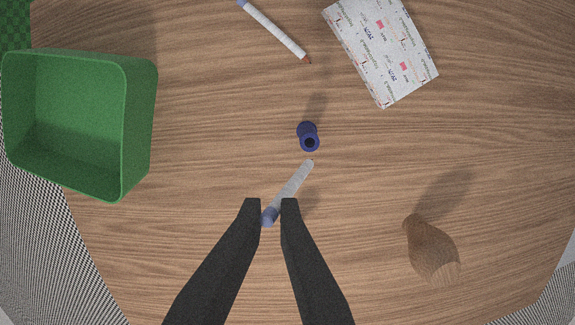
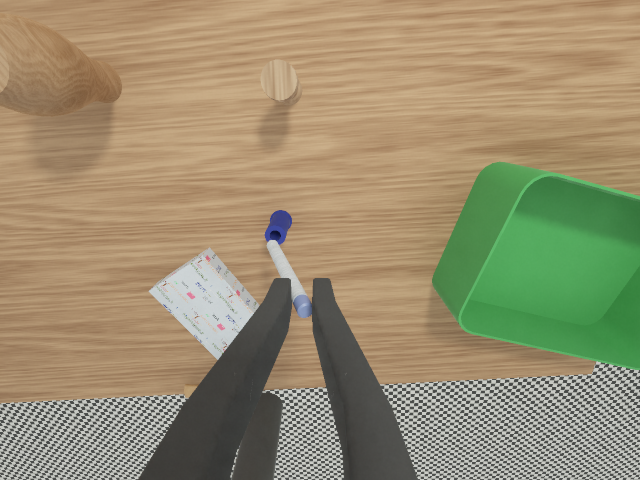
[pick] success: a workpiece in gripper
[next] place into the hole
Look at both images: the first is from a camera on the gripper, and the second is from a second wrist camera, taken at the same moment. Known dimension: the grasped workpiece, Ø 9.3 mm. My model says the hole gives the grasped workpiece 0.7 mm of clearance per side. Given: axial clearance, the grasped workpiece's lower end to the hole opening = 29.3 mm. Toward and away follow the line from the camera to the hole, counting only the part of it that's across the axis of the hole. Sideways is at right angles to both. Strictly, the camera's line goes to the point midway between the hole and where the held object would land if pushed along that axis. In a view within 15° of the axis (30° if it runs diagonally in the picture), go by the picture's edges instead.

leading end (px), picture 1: [312, 159]
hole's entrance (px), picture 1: [309, 142]
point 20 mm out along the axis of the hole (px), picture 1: [311, 149]
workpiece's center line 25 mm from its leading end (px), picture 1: [304, 169]
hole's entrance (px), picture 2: [275, 235]
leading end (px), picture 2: [269, 240]
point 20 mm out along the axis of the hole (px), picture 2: [272, 243]
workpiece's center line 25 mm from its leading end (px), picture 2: [275, 251]
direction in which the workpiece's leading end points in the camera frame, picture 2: [-0.33, -0.35, 0.88]
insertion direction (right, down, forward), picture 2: [0.00, -0.37, 0.93]
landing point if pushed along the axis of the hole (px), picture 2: [274, 228]
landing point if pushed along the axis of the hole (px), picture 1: [309, 149]
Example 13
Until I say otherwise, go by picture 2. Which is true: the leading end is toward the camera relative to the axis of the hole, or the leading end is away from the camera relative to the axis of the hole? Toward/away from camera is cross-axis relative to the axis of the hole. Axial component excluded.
toward
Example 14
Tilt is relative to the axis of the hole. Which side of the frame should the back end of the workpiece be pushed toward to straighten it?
Left
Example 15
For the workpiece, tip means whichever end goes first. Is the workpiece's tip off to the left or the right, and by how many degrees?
The left, 17°
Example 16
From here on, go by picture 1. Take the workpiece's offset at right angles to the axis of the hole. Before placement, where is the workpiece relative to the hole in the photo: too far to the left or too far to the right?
It's too far to the left.
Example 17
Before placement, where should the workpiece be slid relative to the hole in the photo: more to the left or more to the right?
It should be slid more to the right.
